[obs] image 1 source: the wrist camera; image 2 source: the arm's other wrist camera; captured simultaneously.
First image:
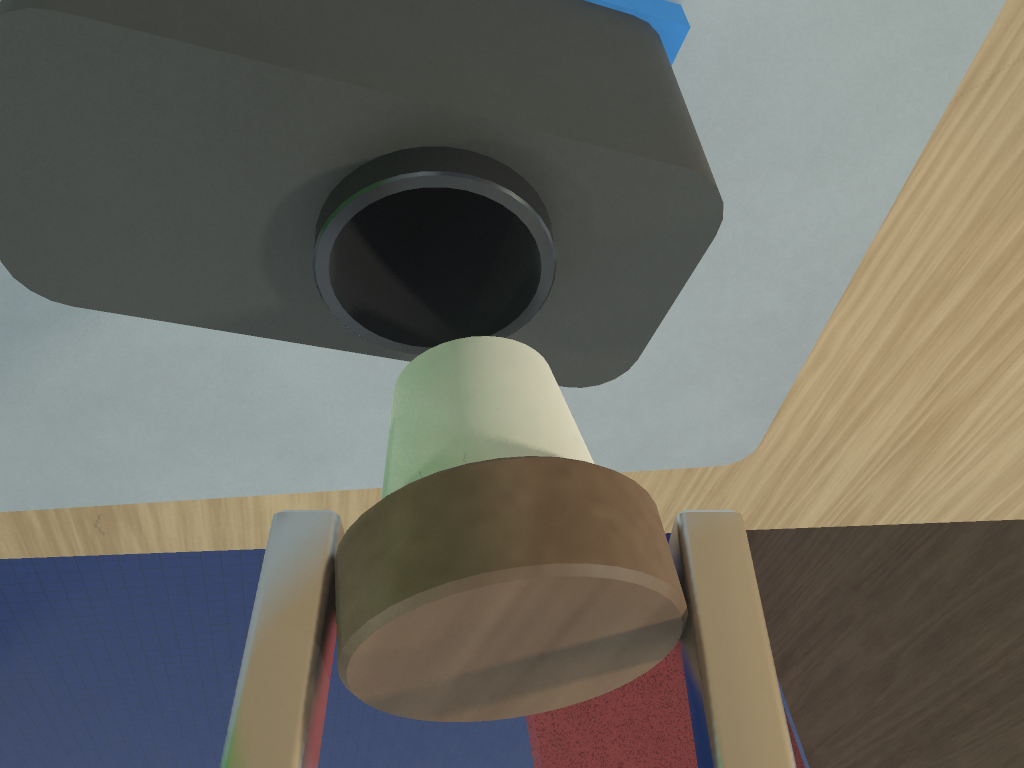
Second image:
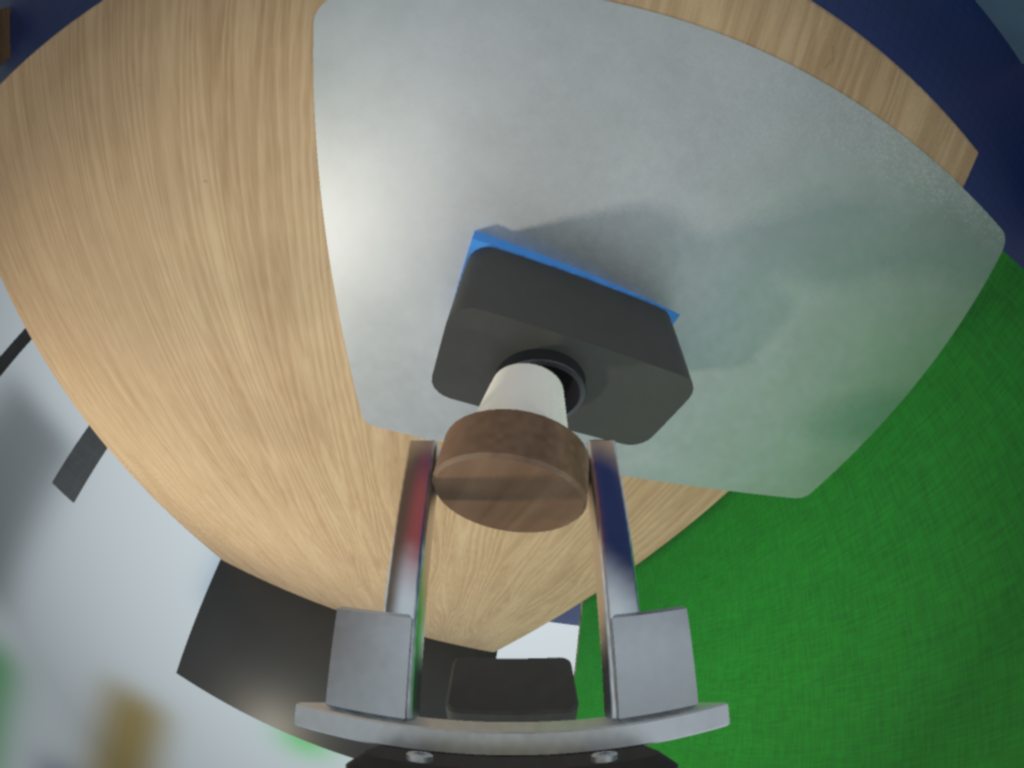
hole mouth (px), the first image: (436, 274)
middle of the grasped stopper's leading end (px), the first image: (473, 391)
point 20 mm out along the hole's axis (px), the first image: (439, 372)
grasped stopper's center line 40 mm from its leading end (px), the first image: (513, 632)
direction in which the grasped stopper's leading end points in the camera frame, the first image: [-0.15, -0.76, 0.63]
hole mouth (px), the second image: (539, 394)
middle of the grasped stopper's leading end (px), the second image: (527, 390)
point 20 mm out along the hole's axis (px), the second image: (538, 435)
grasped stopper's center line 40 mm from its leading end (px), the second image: (509, 490)
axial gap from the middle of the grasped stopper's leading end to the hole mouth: 11.4 mm
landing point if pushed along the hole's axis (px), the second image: (528, 367)
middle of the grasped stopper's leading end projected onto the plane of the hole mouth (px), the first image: (470, 338)
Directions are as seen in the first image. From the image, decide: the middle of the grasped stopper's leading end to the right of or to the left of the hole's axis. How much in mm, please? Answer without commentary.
right, 4.8 mm
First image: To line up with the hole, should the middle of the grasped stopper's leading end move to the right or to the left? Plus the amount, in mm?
left, 4.8 mm
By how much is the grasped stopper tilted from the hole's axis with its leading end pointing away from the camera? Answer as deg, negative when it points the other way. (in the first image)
-1
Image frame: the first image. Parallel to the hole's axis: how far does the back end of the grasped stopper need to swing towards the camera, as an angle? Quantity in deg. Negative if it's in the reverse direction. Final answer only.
1
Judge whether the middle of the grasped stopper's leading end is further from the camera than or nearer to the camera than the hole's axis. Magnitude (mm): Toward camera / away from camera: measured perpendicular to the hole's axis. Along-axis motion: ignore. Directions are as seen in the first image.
further, 14.3 mm
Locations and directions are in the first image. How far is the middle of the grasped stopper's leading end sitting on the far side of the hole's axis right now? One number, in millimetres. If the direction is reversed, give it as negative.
14.3
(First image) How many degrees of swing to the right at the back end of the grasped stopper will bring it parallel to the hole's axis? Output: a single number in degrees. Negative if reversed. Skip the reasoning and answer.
-4
